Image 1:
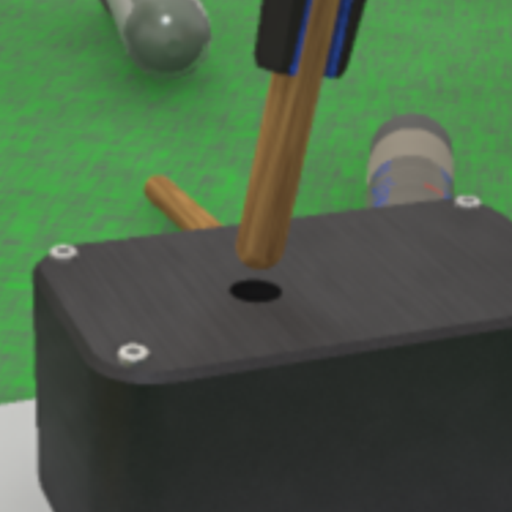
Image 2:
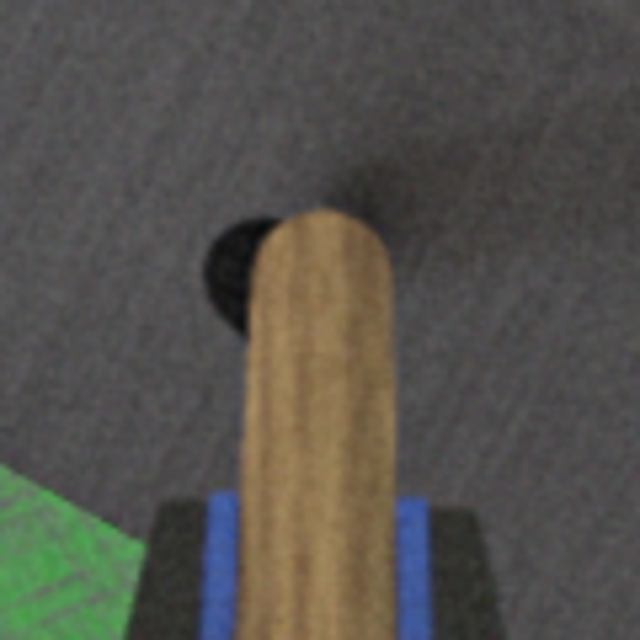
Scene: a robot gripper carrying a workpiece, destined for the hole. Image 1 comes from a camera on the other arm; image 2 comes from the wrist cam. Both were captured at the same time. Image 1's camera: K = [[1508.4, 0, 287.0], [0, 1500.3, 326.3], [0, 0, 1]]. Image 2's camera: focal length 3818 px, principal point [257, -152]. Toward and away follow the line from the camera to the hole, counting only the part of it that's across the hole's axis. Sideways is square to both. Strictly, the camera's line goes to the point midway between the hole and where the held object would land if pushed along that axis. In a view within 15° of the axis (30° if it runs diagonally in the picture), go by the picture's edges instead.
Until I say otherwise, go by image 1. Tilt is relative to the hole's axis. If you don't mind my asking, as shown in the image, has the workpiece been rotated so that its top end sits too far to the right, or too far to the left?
Its top end sits 9° too far to the right.

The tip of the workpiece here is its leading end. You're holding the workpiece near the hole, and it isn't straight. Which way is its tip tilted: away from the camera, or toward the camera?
toward

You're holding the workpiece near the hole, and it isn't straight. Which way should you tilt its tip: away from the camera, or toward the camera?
away

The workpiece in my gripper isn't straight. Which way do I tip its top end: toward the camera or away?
Toward the camera.

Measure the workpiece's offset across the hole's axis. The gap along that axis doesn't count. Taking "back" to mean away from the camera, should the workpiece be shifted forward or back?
forward

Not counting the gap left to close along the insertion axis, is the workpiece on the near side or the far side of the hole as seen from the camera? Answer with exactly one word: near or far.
far
